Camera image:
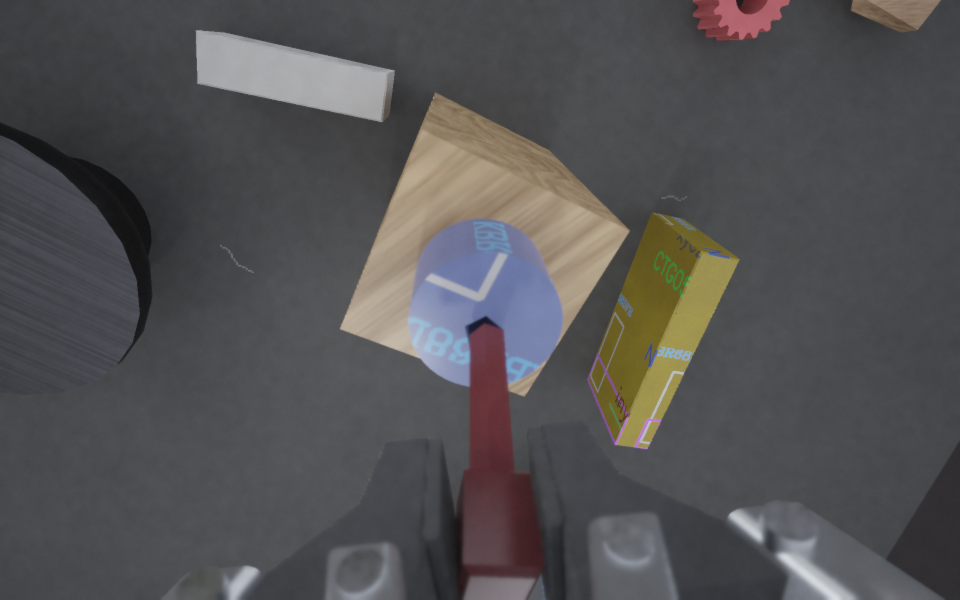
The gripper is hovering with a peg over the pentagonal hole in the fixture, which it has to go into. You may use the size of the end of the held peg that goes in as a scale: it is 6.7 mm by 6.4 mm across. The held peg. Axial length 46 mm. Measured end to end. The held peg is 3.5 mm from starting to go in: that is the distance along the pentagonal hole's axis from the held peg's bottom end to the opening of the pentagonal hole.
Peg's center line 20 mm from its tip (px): (491, 421)
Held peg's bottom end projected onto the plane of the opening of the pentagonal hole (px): (486, 327)
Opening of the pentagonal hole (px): (483, 333)
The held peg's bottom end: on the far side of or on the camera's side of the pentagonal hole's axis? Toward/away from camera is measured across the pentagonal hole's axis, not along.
Camera's side
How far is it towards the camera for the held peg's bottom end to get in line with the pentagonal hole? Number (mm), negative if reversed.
-1.2
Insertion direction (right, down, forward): [-0.05, -0.45, 0.89]
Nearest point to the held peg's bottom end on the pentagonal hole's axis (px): (484, 342)
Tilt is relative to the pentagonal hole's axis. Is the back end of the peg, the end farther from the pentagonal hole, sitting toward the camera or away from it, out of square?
Away from it
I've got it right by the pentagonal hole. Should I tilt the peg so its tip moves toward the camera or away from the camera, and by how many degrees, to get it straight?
Tip away from the camera, 13°
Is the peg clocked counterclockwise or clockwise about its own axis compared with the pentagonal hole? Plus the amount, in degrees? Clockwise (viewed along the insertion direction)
18 deg counterclockwise
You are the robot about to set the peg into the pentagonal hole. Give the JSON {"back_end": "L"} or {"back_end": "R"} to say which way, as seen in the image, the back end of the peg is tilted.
{"back_end": "L"}
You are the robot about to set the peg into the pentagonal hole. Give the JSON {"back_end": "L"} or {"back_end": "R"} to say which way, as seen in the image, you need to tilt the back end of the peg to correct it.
{"back_end": "R"}
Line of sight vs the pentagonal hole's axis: 31 deg
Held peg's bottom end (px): (487, 336)
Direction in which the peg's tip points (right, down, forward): [-0.02, -0.64, 0.77]
